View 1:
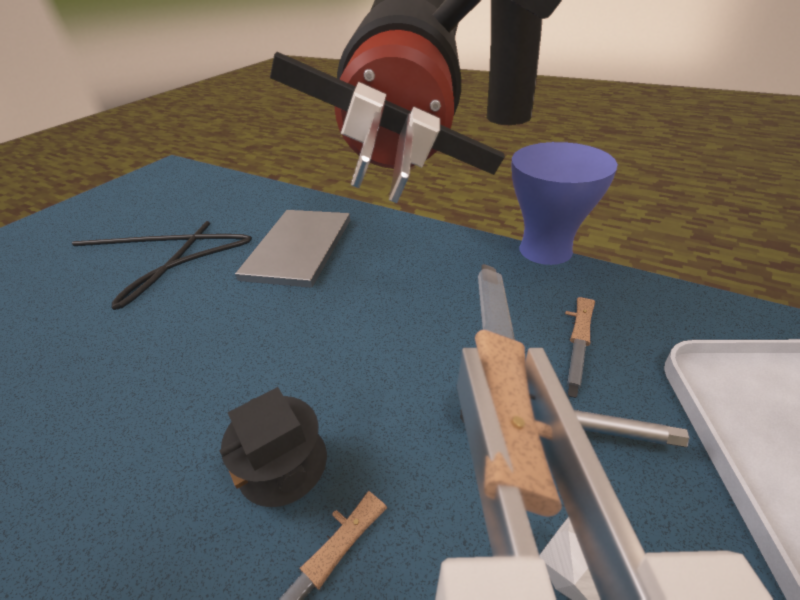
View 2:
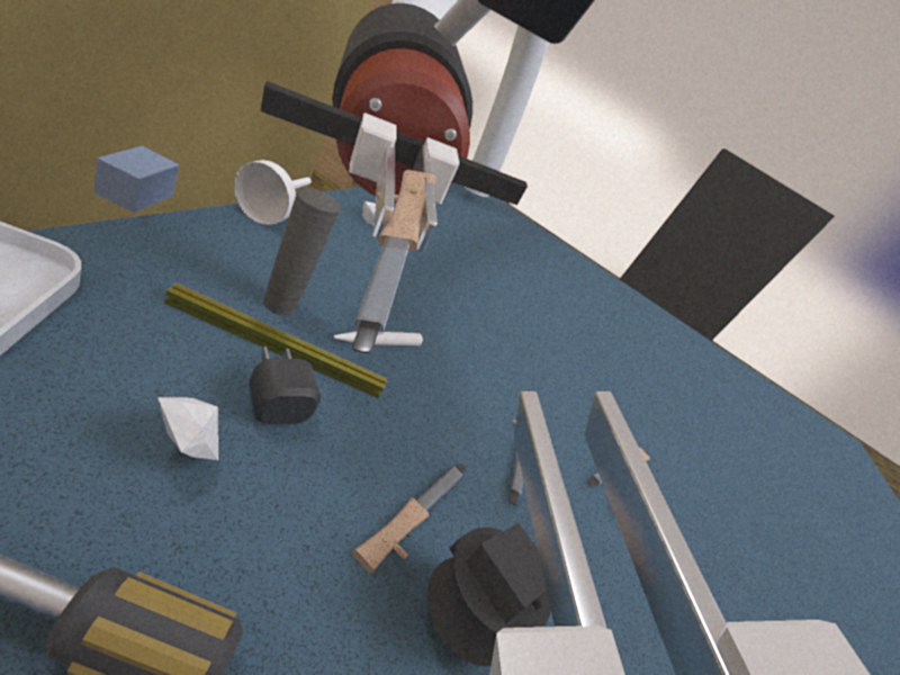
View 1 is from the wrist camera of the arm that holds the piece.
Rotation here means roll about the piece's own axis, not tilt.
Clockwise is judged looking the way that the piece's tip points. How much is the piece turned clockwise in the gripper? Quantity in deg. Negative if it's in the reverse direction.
16.9

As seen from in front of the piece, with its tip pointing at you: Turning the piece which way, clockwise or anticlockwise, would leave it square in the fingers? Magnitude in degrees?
16.9° clockwise

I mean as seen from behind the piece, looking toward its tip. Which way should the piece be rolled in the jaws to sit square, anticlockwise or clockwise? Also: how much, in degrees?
16.9° anticlockwise

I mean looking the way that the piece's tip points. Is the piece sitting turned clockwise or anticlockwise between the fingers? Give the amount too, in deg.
16.9° clockwise
